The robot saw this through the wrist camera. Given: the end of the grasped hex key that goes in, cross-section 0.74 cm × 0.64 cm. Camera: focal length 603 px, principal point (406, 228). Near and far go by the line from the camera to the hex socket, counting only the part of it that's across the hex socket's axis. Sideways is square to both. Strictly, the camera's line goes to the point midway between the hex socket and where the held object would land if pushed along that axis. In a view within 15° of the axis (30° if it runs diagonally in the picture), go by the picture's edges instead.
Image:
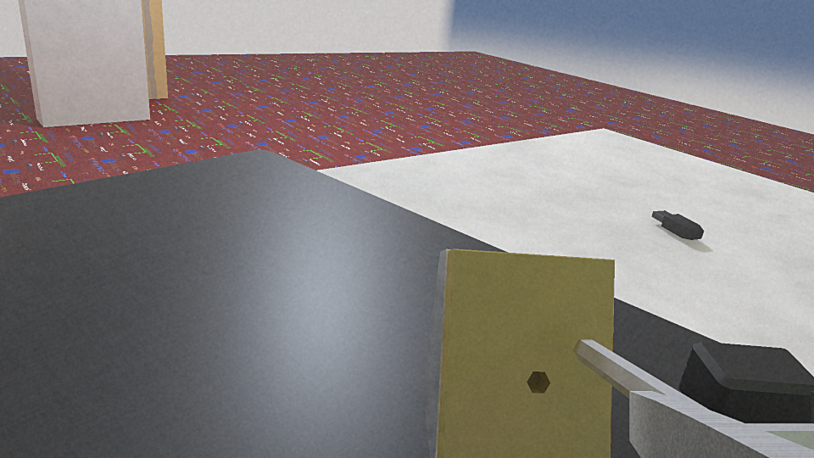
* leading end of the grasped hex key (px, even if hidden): (584, 349)
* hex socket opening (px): (538, 382)
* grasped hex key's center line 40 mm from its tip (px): (633, 382)
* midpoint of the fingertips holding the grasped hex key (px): (731, 413)
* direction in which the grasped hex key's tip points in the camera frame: [0.00, 0.00, 1.00]
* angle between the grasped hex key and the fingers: 0 deg
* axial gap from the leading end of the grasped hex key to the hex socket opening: 11.6 mm
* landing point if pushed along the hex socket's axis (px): (570, 345)

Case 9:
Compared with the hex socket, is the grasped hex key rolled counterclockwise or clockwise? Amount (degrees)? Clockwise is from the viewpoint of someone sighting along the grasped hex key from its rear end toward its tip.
counterclockwise, 4 deg

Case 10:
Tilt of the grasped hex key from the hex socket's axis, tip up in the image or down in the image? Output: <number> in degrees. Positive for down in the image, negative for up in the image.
-7

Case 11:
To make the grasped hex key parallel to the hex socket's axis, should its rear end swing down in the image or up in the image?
up

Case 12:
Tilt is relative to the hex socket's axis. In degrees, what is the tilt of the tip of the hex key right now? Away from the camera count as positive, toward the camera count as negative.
+3°

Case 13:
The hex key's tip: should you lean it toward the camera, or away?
toward

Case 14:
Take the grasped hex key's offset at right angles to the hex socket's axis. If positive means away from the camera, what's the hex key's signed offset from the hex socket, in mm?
+6.4 mm

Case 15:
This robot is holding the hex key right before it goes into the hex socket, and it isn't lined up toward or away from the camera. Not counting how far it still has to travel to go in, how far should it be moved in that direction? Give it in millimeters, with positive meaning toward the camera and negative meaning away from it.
+6.4 mm

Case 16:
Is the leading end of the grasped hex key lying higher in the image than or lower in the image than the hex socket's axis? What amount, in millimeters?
higher, 14.5 mm

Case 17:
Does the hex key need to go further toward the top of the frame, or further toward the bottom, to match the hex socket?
Further toward the bottom
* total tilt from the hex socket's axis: 8 deg
